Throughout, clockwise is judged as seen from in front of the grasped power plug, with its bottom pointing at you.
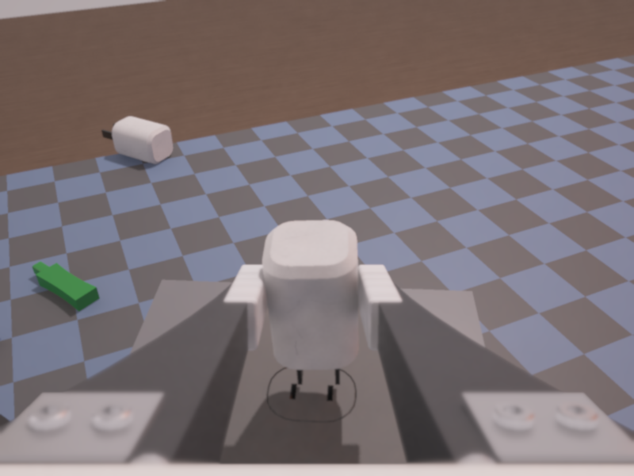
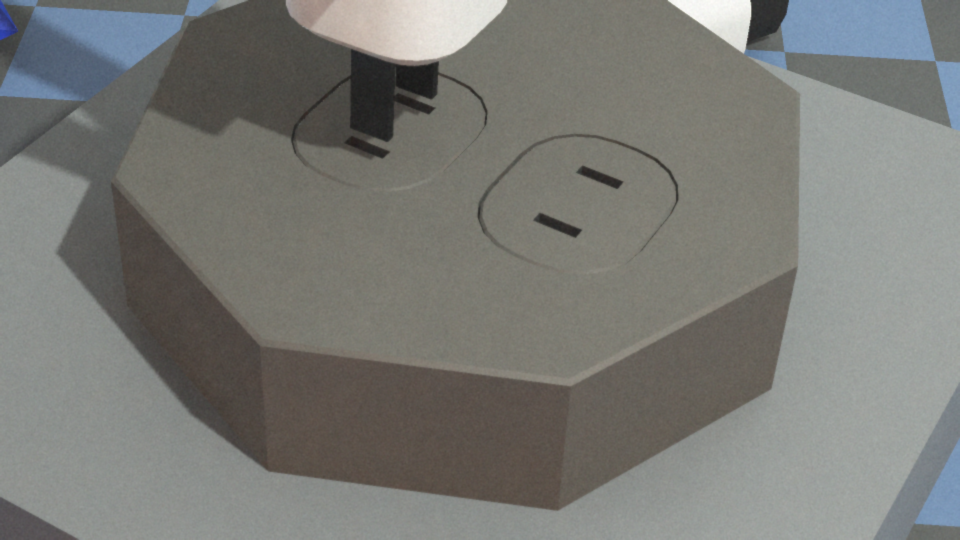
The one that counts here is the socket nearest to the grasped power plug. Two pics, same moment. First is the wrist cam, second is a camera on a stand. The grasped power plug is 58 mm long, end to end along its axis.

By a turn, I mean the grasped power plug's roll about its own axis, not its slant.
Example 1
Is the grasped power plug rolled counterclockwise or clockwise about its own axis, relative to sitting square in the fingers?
counterclockwise
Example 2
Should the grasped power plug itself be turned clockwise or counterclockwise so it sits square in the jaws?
clockwise
